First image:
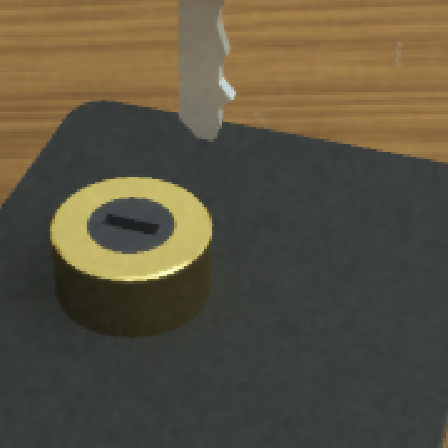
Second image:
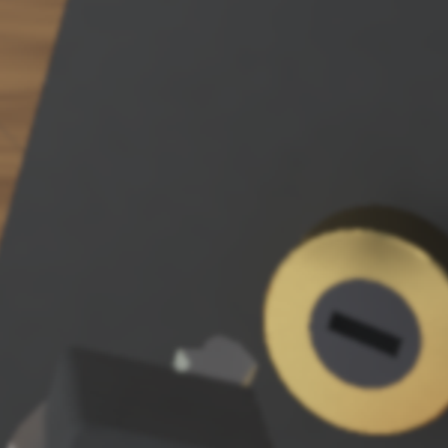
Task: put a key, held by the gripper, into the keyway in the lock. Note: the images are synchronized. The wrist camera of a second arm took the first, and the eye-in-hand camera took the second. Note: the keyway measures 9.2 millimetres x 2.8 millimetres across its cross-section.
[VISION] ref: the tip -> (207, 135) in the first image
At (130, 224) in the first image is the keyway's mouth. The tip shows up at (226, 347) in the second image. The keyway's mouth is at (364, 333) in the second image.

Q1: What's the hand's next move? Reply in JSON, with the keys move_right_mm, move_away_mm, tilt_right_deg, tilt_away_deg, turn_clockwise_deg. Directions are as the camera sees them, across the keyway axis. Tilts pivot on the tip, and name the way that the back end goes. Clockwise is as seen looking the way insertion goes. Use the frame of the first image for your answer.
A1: {"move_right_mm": -12.0, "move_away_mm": 4.6, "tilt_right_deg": 0, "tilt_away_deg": 0, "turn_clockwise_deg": 0}
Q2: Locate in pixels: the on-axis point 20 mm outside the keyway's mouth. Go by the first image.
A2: (127, 122)
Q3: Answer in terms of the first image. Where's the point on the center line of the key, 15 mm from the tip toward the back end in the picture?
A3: (209, 47)
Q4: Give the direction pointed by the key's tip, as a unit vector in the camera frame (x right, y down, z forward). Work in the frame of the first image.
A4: [0.04, 0.75, 0.66]
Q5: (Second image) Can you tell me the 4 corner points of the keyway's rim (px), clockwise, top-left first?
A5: (333, 309), (403, 338), (396, 358), (326, 329)
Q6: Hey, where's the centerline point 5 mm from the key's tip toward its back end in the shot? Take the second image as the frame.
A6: (215, 362)
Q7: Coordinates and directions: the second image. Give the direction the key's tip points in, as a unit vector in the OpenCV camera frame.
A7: [0.37, -0.07, 0.93]
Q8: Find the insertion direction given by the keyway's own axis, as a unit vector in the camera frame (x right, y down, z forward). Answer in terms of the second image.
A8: [0.37, -0.07, 0.93]
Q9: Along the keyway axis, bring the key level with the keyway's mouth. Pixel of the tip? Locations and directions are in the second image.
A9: (269, 292)
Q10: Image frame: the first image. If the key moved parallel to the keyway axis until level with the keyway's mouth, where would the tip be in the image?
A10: (206, 242)
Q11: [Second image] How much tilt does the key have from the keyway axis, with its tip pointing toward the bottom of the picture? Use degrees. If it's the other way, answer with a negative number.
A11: 0.0
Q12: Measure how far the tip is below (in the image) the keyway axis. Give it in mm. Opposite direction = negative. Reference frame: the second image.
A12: -3.8
